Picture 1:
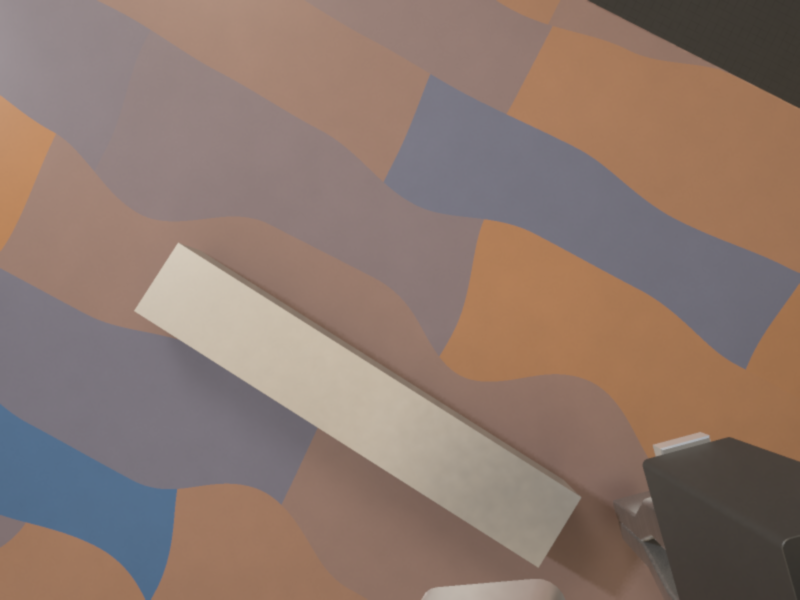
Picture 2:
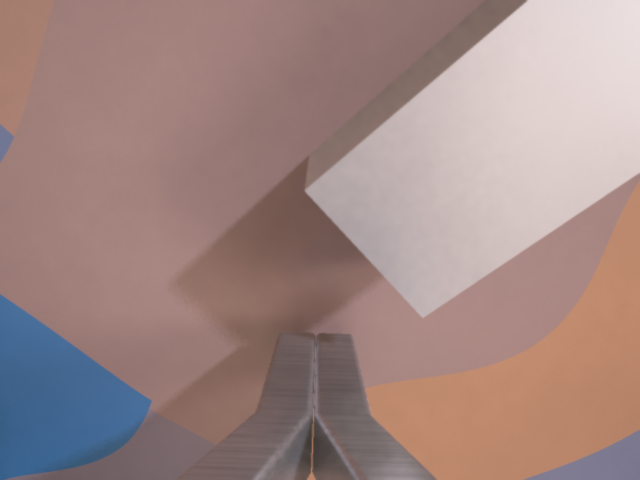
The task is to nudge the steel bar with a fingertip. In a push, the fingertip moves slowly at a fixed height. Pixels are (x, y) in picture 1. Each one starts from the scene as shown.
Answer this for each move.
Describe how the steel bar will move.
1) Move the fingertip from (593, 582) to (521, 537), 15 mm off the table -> It slides along with almost no turn.
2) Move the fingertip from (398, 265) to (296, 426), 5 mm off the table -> It slides, and turns counterclockwise by about 30° (seen from above).
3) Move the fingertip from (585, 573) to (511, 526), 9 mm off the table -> It slides along with almost no turn.
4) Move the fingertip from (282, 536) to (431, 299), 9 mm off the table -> It slides, and turns counterclockwise by about 35° (seen from above).
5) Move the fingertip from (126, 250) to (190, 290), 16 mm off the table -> It slides along with almost no turn.
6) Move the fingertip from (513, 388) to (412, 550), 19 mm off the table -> It slides, and turns clockwise by about 35° (seen from above).
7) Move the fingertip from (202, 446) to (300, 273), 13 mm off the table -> It slides, and turns clockwise by about 30° (seen from above).
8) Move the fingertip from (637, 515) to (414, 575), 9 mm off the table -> It slides, and turns clockwise by about 25° (seen from above).
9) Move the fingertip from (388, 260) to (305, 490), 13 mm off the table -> It slides, and turns counterclockwise by about 40° (seen from above).
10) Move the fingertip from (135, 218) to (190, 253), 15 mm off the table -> It slides along with almost no turn.
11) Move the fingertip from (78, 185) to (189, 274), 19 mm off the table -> It slides along with almost no turn.
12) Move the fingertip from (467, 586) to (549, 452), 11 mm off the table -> It slides, and turns counterclockwise by about 25° (seen from above).
